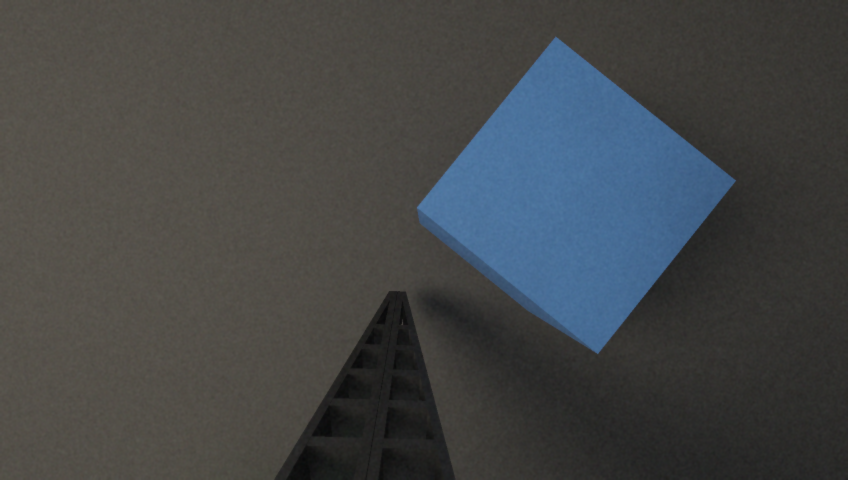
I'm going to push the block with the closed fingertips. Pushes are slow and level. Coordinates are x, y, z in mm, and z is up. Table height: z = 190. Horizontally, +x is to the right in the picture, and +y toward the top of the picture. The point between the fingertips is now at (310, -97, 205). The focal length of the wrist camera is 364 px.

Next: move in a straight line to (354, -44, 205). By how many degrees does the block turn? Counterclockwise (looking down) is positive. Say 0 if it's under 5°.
-32

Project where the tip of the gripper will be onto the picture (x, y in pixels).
(506, 169)
